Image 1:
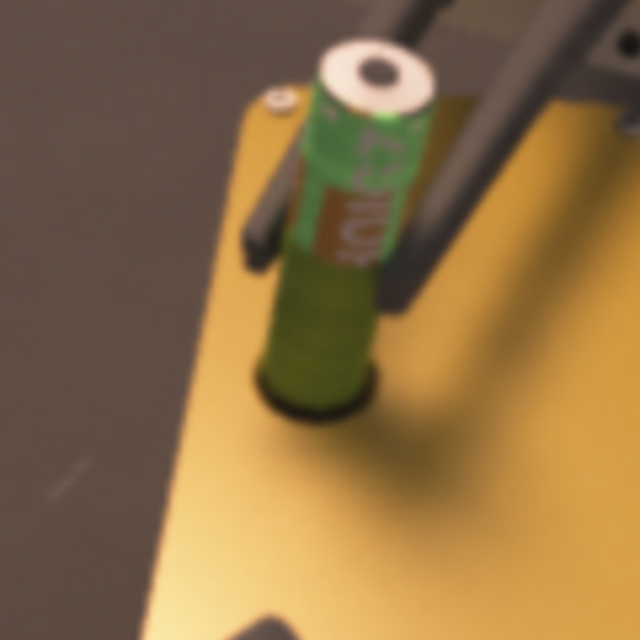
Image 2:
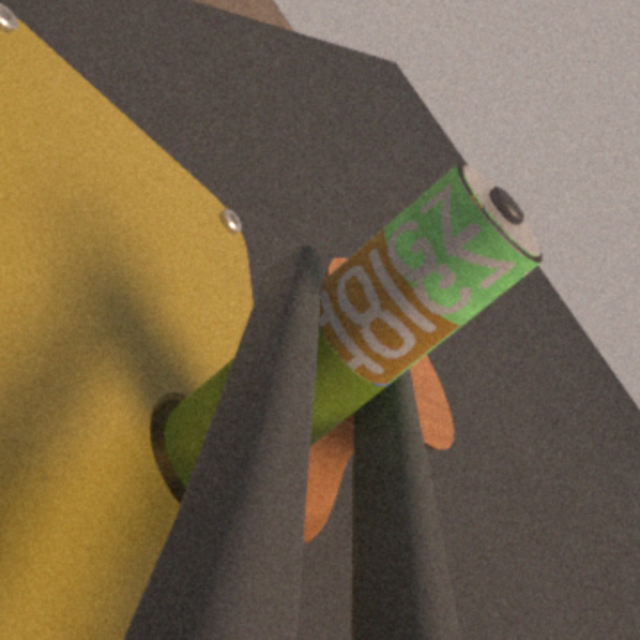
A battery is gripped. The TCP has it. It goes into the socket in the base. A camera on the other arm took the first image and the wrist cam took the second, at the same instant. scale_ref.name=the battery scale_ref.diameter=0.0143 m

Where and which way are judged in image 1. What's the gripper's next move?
Tilt the battery's back end 9° to the left, pivoting on its leading end. Then slide it straight in.
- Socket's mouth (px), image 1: [316, 376]
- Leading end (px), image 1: [313, 369]
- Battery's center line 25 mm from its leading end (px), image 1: [342, 235]
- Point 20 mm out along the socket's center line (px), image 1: [315, 271]
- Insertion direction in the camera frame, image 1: [-0.03, 0.69, 0.72]
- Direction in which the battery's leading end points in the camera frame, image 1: [-0.19, 0.69, 0.70]
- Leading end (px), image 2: [207, 454]
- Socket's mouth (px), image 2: [198, 456]
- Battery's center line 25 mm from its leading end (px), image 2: [345, 339]
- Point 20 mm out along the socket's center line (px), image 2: [322, 373]
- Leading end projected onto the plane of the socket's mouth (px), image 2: [200, 459]
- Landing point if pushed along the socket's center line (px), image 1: [313, 374]
